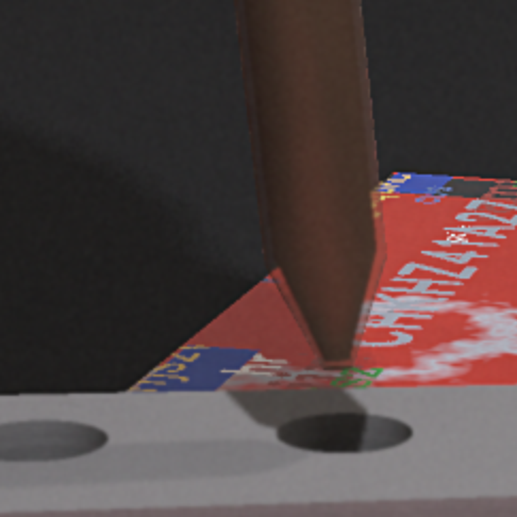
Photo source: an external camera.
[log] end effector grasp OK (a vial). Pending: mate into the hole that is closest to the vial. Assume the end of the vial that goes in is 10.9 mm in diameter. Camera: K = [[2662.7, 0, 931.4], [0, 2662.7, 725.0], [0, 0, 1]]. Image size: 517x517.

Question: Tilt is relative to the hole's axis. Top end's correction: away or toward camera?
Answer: toward

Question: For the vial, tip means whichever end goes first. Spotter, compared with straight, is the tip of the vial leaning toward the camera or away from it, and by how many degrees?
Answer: Toward the camera, 7.0°

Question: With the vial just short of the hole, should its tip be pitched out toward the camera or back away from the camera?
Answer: Back away from the camera

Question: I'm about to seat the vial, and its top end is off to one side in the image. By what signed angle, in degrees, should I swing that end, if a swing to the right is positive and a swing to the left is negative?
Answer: 4.1°

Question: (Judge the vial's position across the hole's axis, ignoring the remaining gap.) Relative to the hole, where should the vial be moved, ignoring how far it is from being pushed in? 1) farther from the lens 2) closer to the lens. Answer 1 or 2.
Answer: 1

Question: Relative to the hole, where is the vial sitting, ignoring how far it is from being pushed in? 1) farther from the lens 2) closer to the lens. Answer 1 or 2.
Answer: 2

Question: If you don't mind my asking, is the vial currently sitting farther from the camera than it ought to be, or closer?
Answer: closer
